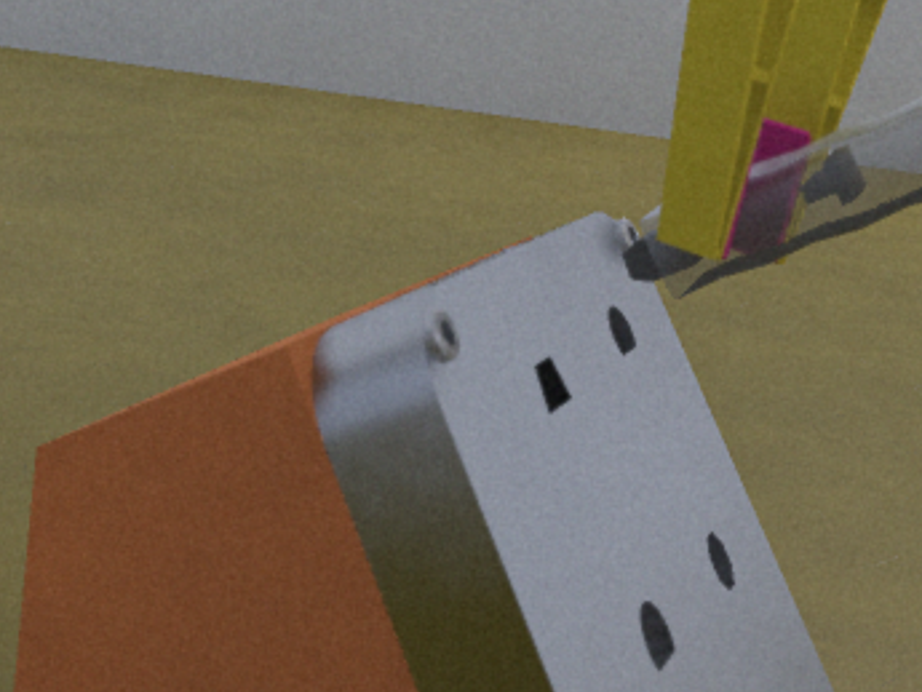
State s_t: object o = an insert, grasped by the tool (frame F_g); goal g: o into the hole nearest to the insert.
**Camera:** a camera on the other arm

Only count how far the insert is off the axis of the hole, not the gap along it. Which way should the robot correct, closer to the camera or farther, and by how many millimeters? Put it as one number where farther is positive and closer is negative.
+4.3 mm

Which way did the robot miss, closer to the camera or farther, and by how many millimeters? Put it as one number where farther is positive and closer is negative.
-4.3 mm

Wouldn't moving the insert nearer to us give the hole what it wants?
No

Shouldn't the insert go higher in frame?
No
